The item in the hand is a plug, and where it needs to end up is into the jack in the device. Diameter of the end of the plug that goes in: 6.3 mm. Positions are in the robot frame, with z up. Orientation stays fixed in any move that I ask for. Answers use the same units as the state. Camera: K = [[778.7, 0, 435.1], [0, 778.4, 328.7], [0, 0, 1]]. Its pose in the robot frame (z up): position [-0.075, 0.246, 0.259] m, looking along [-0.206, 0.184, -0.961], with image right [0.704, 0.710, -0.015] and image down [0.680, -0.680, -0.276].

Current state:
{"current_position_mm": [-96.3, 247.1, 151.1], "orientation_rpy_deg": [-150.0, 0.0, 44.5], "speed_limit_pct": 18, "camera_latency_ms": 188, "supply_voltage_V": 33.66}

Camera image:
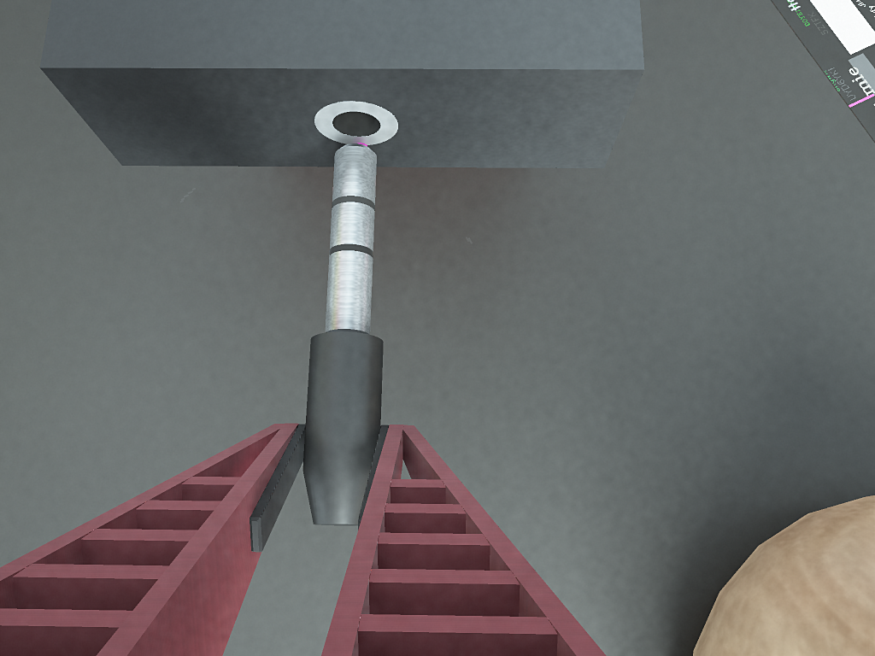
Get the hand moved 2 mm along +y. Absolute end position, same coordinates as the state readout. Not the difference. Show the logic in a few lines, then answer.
Now at [-96.3, 247.1, 151.1]
Move by [0.0, 2.0, 0.0]
x: -96.3 + 0.0 = -96.3
y: 247.1 + 2.0 = 249.1
z: 151.1 + 0.0 = 151.1
Answer: [-96.3, 249.1, 151.1]
